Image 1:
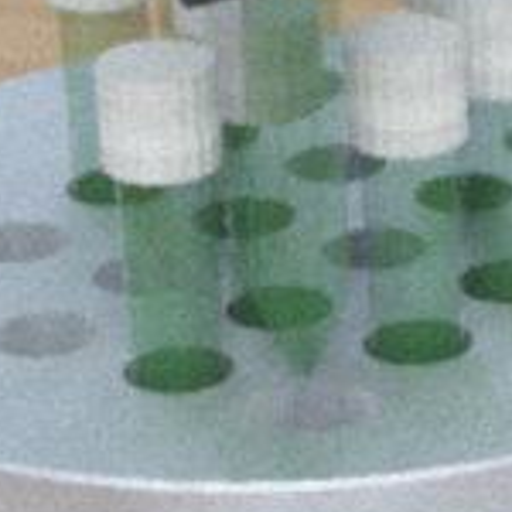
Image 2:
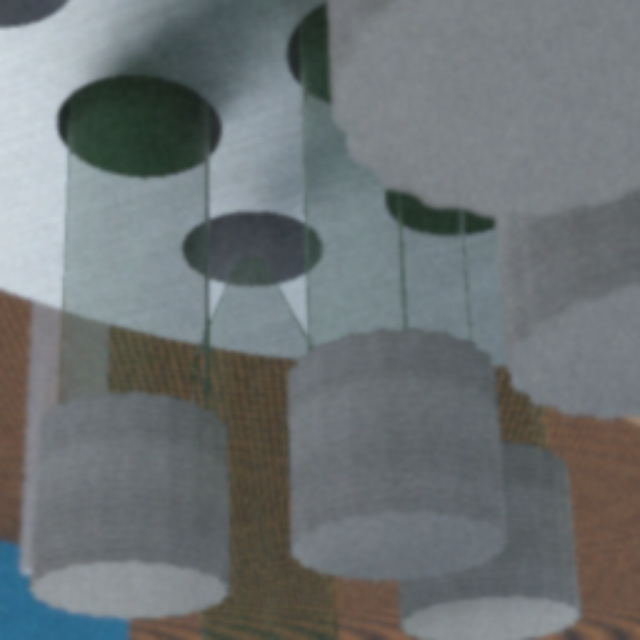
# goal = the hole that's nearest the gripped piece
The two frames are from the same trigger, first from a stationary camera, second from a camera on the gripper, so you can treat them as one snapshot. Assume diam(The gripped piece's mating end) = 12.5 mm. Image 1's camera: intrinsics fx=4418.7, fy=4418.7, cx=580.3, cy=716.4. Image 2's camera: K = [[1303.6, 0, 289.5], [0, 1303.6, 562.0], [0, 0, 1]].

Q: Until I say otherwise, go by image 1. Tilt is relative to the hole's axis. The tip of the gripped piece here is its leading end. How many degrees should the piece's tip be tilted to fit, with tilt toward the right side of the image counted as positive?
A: 2°

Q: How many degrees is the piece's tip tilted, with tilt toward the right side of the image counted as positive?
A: -2°

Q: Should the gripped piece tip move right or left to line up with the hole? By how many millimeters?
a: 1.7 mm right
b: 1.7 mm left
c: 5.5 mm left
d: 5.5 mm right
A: a

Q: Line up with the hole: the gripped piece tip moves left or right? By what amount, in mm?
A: Right, 1.7 mm

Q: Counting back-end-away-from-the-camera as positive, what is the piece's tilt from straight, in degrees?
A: 2 degrees

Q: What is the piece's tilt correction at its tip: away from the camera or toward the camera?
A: The tip needs 2° away from the camera.

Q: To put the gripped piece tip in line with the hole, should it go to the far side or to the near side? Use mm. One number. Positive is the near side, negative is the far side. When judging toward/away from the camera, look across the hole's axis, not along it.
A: +2.8
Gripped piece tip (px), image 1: (303, 372)
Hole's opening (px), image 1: (319, 406)
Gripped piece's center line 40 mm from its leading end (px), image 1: (294, 77)
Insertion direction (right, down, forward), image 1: [0.03, 0.87, 0.49]
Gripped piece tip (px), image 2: (250, 264)
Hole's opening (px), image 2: (252, 250)
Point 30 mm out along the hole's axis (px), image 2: (255, 521)
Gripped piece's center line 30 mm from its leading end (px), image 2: (265, 543)
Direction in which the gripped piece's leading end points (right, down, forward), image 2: [-0.06, -0.94, 0.32]
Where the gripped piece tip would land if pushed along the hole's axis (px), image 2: (249, 233)
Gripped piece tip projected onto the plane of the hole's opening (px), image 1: (305, 397)

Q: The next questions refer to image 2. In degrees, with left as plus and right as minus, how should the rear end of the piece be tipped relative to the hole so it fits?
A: +2°

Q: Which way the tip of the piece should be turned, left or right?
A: It should be turned to the right.
